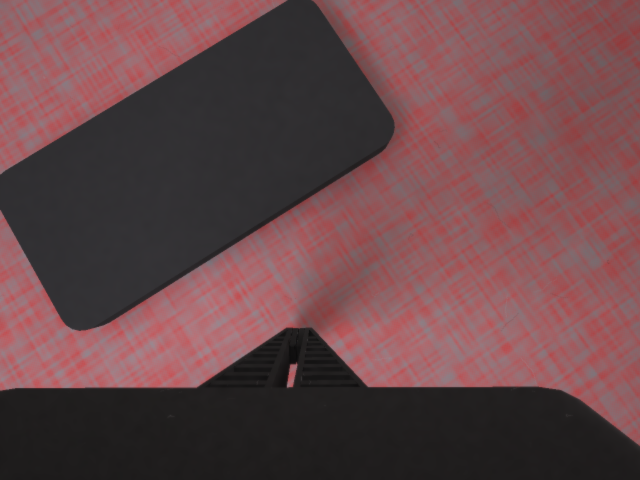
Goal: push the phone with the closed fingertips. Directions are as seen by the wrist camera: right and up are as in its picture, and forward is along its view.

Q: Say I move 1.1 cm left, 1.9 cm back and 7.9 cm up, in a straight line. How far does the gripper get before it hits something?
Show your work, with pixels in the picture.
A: Path of the gripper's tip: [299, 336] to [262, 122]
Height above the table: 0.4 cm to 2.9 cm
Nothing is in the way.
Answer: All the way

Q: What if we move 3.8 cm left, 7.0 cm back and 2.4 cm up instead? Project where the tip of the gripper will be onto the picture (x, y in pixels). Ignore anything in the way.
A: [64, 321]

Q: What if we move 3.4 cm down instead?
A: [299, 420]
